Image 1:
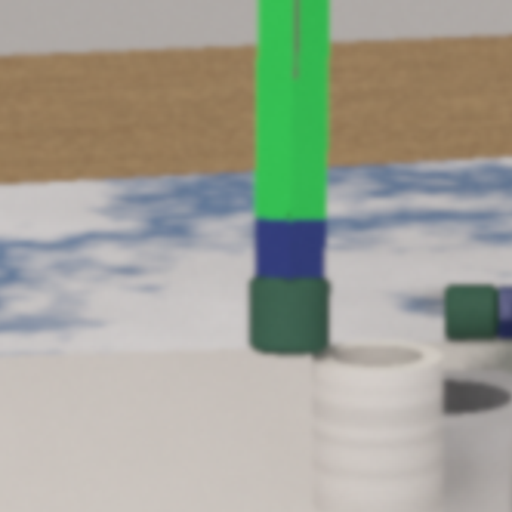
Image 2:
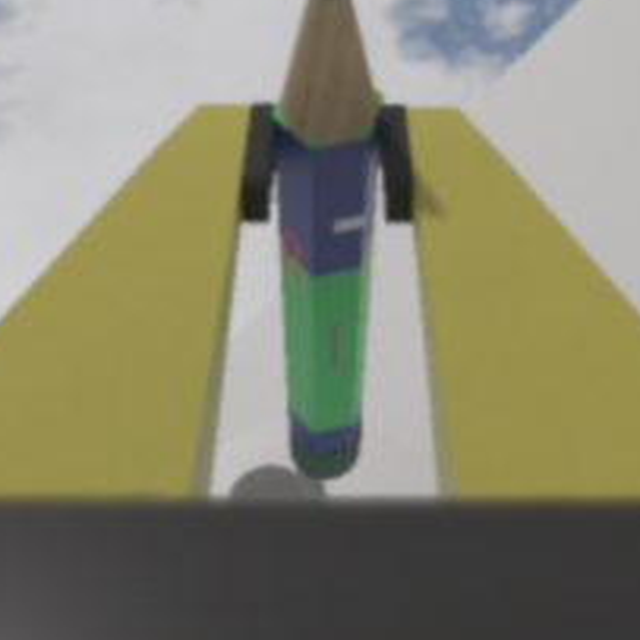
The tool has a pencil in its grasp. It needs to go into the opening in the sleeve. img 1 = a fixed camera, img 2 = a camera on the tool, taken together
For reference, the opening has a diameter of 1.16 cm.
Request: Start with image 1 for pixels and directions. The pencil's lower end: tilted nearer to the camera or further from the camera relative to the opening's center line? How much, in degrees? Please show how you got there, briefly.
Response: If it were straight, the pencil would be seen about 76° from end-on
It's seen about 83° from end-on
Its rear end leans 83 - 76 = 7° further from the camera, so its lower end points nearer to the camera
=> nearer, 7 degrees
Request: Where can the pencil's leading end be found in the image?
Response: [288, 351]
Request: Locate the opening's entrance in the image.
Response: [377, 355]
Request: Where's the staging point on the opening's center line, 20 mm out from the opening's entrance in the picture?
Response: [377, 199]
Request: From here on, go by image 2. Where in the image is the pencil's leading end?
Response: [325, 448]
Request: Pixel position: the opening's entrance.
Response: [267, 503]
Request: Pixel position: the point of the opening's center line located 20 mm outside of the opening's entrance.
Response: [252, 432]
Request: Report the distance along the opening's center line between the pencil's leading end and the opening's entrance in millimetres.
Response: 0.6 mm
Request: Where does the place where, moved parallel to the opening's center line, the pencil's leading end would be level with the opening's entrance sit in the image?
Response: [325, 450]
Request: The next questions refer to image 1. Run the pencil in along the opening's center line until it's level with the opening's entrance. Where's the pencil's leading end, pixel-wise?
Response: [288, 356]
